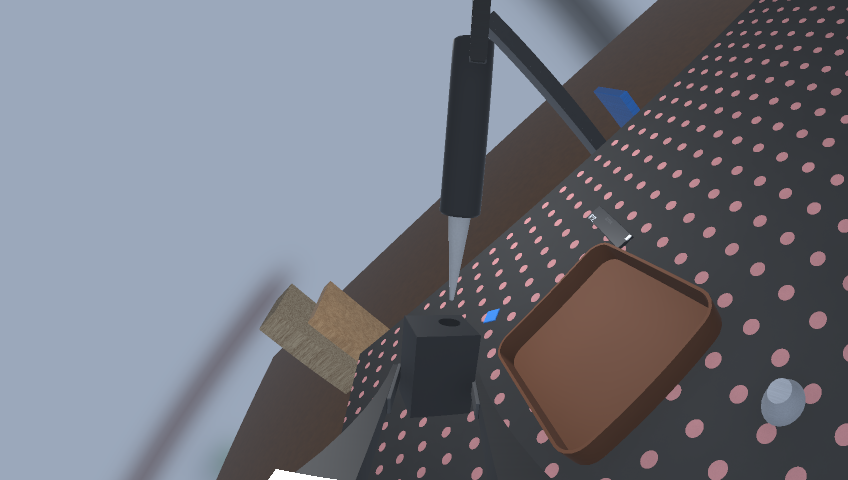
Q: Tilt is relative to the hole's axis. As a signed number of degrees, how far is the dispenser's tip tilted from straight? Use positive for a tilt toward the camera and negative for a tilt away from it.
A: -4°
